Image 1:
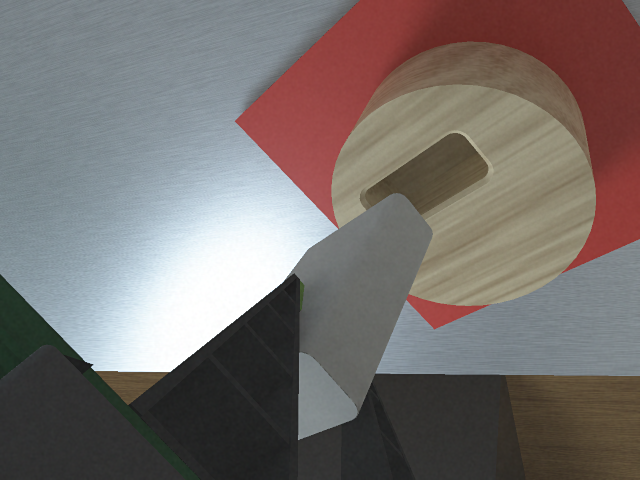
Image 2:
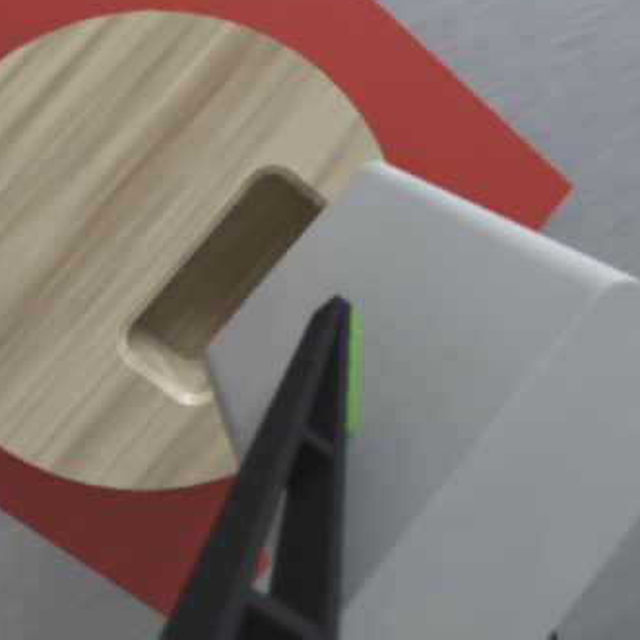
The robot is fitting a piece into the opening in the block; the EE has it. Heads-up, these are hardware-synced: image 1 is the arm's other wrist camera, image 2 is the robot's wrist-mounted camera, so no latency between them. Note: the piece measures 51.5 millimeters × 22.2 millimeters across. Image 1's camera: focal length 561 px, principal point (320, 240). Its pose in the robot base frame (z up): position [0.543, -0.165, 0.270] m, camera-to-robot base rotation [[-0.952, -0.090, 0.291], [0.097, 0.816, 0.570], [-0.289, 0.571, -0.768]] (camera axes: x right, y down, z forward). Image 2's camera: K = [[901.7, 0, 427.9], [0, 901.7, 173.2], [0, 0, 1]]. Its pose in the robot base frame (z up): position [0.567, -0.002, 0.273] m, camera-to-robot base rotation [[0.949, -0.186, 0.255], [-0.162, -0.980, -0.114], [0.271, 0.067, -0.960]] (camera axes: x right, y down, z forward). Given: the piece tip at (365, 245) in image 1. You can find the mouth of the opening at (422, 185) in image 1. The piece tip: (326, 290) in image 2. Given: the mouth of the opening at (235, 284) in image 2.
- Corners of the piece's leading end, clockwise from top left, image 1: (301, 252), (399, 188), (437, 236), (336, 293)
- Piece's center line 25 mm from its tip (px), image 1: (344, 280)
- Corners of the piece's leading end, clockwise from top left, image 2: (372, 151), (451, 222), (281, 427), (192, 363)
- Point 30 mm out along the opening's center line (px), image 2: (245, 312)
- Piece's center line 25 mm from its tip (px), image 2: (363, 330)
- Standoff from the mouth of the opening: 41.1 mm
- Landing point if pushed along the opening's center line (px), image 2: (298, 256)
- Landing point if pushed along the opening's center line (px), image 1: (387, 190)
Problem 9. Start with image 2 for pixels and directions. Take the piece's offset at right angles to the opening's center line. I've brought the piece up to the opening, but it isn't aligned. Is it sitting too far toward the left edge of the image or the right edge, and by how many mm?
The right edge, 14.7 mm
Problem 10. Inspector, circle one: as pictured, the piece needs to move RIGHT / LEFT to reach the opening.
Left
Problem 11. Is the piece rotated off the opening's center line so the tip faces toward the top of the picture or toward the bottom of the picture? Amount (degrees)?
Up, 5°
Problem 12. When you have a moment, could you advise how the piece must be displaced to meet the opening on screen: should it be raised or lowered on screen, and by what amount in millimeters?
Lowered, 5.9 mm
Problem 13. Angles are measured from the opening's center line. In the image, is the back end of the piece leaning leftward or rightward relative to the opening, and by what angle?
Rightward, 5°
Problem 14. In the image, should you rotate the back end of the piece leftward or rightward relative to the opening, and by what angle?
Leftward, 5°
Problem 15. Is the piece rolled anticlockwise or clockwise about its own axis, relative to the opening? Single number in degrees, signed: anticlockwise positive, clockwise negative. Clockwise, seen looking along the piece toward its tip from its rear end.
0
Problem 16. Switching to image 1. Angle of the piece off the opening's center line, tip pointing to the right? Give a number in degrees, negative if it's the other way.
5
